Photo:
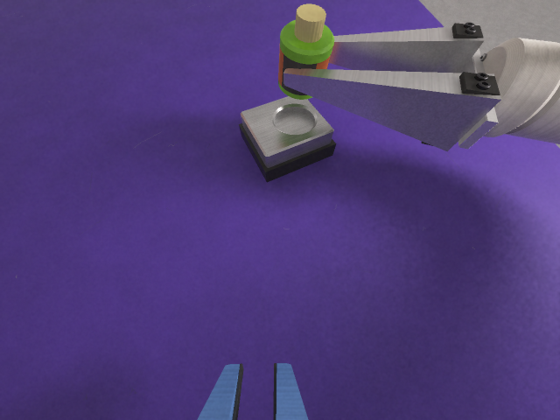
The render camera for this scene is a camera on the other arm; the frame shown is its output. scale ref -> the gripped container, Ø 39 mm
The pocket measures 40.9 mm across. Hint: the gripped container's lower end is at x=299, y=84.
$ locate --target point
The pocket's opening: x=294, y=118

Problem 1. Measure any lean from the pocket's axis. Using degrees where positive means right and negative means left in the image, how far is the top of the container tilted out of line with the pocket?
5°
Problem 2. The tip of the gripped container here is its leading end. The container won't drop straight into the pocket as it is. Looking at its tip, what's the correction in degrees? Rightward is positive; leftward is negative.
+5°
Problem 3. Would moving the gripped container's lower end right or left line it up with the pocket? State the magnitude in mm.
Left, 3 mm
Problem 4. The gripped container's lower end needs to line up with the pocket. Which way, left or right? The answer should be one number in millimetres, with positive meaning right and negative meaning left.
-3
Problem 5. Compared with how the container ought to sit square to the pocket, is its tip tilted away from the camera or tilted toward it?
Away from the camera
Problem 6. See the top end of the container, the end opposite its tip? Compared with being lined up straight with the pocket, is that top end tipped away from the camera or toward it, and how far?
Toward the camera, 7 degrees.
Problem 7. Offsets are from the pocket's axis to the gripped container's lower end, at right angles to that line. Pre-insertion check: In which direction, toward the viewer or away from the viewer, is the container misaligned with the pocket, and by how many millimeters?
Away from the viewer, 10 mm
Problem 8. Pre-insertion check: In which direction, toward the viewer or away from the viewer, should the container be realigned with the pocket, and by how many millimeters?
Toward the viewer, 10 mm
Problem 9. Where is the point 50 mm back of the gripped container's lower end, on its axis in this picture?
x=310, y=15
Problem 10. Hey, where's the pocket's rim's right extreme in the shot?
x=315, y=119
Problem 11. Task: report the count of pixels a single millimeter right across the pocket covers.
1.0
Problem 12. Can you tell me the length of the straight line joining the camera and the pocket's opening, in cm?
21.4 cm
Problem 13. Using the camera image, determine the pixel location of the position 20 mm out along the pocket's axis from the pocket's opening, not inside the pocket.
x=295, y=99
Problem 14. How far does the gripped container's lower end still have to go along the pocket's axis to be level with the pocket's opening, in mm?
28 mm
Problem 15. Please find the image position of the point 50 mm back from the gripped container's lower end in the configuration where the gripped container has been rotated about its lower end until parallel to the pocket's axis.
x=304, y=10
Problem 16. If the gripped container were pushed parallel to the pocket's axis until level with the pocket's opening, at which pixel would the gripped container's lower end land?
x=298, y=111
